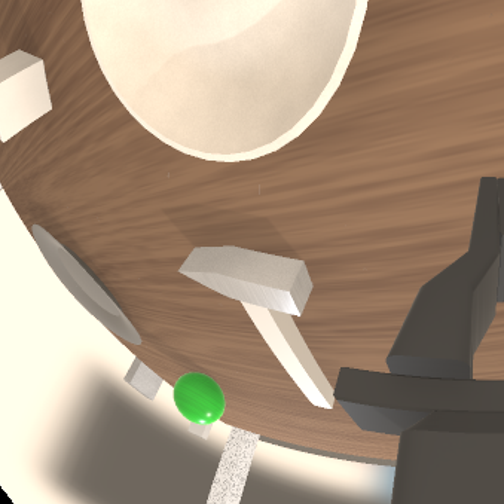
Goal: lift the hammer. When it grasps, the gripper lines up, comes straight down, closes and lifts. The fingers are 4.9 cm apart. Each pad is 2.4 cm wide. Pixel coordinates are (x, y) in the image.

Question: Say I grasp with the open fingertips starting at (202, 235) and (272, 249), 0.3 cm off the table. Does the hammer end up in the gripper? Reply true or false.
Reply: false
